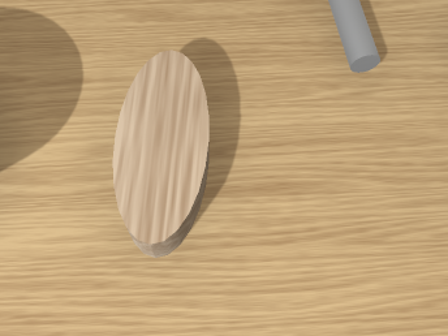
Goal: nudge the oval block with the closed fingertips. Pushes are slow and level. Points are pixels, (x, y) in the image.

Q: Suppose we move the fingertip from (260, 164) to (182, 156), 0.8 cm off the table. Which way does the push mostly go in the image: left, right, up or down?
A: left

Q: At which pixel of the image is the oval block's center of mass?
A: (163, 149)

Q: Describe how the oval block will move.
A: It slides along with almost no turn.
